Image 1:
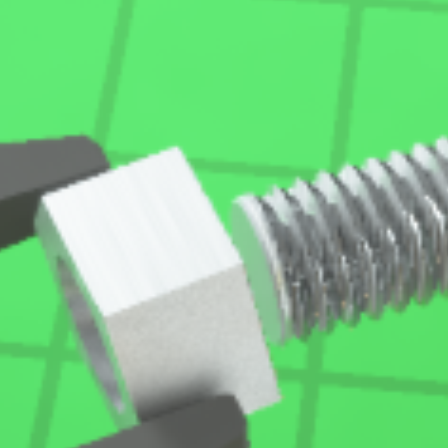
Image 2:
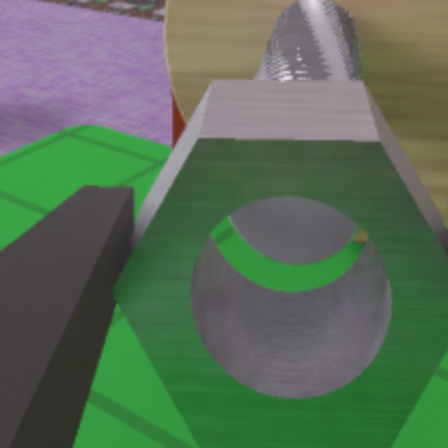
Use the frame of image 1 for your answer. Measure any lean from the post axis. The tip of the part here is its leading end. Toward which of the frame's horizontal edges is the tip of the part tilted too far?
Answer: Toward the top edge
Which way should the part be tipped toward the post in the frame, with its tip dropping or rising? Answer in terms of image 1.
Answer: dropping
